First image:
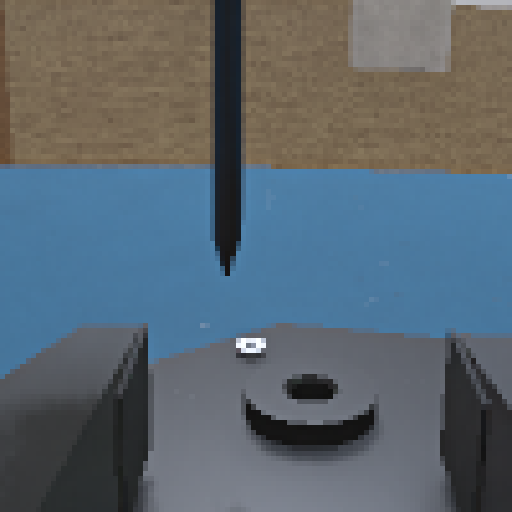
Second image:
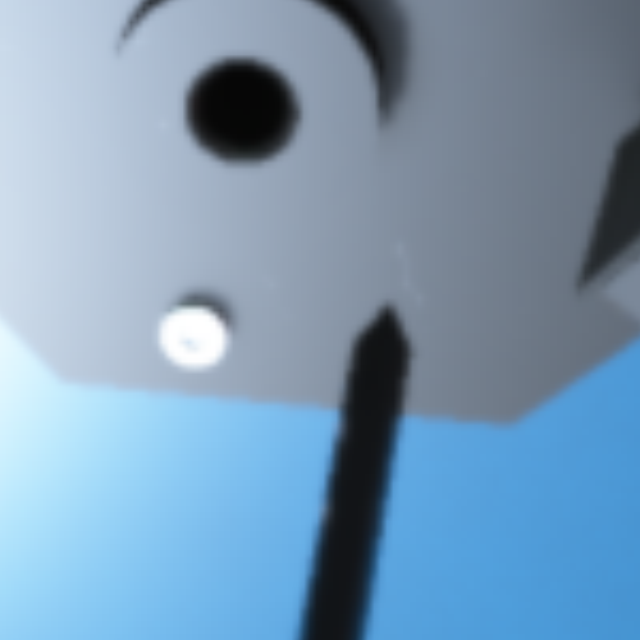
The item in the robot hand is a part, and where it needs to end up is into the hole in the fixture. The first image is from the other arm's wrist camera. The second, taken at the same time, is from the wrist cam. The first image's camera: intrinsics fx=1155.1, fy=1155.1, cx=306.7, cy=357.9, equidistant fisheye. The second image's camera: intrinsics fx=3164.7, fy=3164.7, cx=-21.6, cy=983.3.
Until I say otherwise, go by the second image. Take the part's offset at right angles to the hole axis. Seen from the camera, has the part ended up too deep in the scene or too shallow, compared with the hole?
Too deep
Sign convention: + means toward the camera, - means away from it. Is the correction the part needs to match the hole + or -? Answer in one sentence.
The correction is +.
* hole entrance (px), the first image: (311, 388)
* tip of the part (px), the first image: (226, 276)
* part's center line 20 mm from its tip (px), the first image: (227, 110)
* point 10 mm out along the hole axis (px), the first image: (313, 317)
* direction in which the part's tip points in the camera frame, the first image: [-0.03, 0.88, 0.48]
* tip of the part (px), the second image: (389, 306)
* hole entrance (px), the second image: (241, 111)
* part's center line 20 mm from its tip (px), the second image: (356, 496)
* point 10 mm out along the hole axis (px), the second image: (221, 189)
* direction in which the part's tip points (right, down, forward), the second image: [0.18, -0.66, 0.73]
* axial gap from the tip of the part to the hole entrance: 17.3 mm
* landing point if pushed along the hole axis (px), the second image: (413, 164)
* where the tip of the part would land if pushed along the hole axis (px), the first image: (228, 404)
